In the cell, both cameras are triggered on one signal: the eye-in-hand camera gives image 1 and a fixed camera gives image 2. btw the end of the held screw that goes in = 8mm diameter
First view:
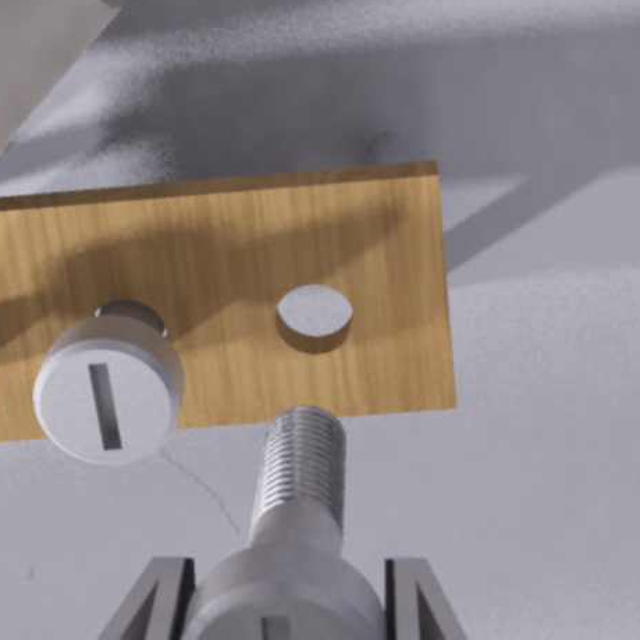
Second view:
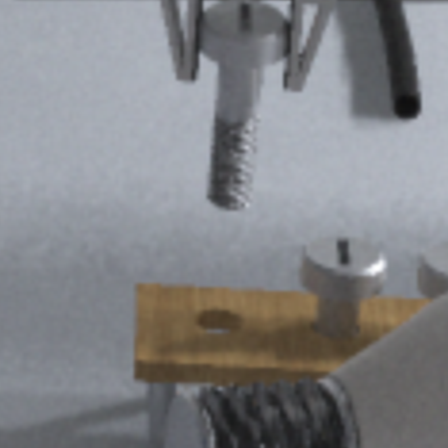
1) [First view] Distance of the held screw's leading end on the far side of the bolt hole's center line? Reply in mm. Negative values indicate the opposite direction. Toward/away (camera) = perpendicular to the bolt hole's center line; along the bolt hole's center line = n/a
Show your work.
The first view: tip at (306, 440), bolt hole at (314, 320)
The second view: tip at (229, 199), bolt hole at (219, 320)
Let g be the gap along the axis, d the offset away from the first view's camera, and s the offset to the right in the first view
s ≈ 0.0 mm
In the first view it looks 11.5 mm out along the axis: 0.48 g + 0.88 d = 11.5
In the second view it looks 21.7 mm out along the axis: 0.88 g + 0.47 d + 0.05 s = 21.7
Solving: g = 24.9 mm, d = -0.5 mm
Answer: -0.5

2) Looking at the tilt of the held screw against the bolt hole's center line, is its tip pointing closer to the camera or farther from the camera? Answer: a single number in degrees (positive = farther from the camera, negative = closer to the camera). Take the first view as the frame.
7

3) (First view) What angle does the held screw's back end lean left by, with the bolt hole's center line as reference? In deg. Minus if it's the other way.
1
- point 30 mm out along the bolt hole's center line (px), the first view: (304, 476)
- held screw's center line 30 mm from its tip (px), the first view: (287, 623)
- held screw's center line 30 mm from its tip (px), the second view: (241, 53)
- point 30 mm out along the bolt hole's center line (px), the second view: (231, 172)
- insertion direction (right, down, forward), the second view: [-0.04, 0.90, 0.43]
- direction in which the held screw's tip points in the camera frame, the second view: [-0.03, 0.85, 0.53]
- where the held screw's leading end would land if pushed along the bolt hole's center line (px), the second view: (219, 322)
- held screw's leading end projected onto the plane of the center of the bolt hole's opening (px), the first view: (314, 315)

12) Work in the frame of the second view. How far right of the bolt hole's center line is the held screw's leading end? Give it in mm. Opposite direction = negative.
0.0

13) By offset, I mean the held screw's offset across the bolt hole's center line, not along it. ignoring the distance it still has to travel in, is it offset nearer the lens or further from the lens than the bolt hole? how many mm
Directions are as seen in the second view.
nearer the lens, 0.6 mm

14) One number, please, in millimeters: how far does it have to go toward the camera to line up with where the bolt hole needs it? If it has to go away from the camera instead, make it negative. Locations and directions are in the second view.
-0.6 mm
